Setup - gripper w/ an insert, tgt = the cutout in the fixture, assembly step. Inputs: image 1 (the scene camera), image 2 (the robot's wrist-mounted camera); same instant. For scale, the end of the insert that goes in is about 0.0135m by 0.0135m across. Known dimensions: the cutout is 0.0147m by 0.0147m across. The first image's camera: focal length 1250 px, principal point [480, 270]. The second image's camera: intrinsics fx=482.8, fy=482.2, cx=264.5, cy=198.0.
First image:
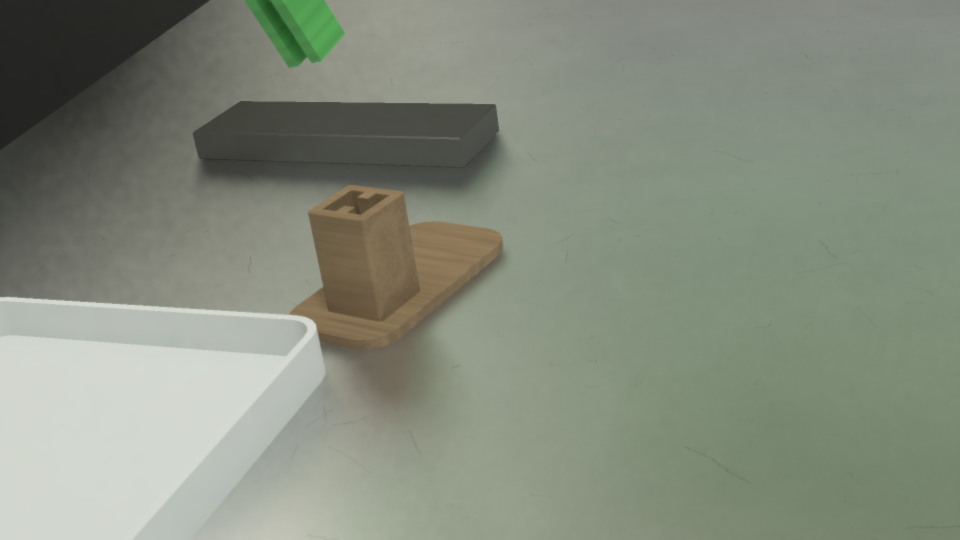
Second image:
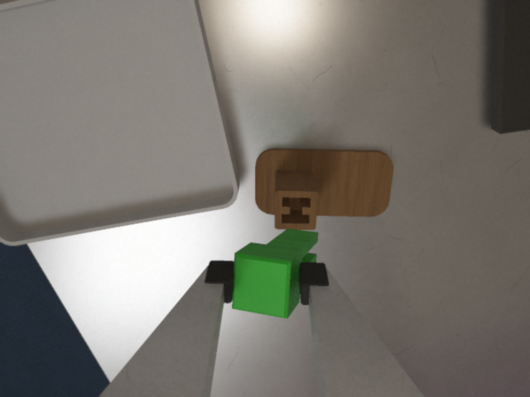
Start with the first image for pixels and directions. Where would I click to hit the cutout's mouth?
[355, 202]
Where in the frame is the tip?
[317, 50]
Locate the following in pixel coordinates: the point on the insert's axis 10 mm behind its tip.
[298, 22]
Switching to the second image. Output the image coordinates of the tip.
[301, 245]
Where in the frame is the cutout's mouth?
[295, 210]
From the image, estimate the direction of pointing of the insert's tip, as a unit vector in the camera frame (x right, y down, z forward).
[0.31, -0.14, 0.94]
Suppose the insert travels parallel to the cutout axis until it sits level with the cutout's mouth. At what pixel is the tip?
[296, 203]
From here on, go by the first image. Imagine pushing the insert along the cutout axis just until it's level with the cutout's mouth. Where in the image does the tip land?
[345, 200]
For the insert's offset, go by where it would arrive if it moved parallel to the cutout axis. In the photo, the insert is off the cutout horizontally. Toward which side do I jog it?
The right side
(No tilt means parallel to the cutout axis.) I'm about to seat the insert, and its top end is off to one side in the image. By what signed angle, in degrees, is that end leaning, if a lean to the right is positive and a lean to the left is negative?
-21.2°
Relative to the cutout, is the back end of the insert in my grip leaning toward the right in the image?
No
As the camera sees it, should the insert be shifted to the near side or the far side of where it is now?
the near side
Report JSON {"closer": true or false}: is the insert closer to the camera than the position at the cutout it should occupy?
{"closer": false}
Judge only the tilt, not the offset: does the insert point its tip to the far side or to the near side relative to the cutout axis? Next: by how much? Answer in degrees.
4.8° to the far side
